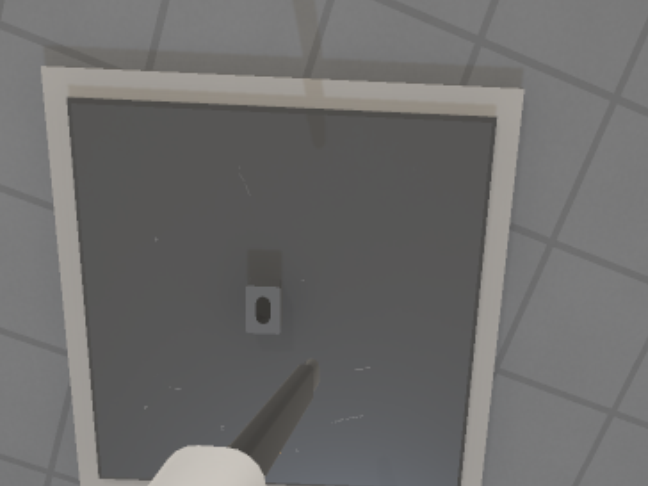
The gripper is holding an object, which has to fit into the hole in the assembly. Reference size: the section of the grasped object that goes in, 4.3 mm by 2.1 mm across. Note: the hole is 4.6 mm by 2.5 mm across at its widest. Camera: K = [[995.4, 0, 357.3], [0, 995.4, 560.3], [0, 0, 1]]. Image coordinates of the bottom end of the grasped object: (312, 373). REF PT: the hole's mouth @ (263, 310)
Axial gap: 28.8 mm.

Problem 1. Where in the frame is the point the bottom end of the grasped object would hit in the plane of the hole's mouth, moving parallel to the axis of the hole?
(317, 322)
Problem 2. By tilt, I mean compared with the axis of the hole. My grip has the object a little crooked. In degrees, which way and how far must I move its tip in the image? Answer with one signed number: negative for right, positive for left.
9°
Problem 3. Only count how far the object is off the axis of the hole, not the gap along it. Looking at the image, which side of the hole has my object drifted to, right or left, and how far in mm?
Right, 9.2 mm
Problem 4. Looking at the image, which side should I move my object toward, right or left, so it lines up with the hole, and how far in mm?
Left, 9.2 mm
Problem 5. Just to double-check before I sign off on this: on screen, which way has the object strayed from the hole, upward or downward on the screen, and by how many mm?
Downward, 2.1 mm
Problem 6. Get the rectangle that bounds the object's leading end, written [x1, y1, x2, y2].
[304, 358, 319, 387]
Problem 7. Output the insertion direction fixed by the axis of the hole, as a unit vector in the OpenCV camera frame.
[-0.01, -0.46, 0.89]
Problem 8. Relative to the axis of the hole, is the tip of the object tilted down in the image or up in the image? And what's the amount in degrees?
down, 1°
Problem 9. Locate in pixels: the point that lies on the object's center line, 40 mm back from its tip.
(240, 473)
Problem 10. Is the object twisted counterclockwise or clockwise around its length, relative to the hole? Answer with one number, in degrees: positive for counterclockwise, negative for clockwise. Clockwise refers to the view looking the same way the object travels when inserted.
2
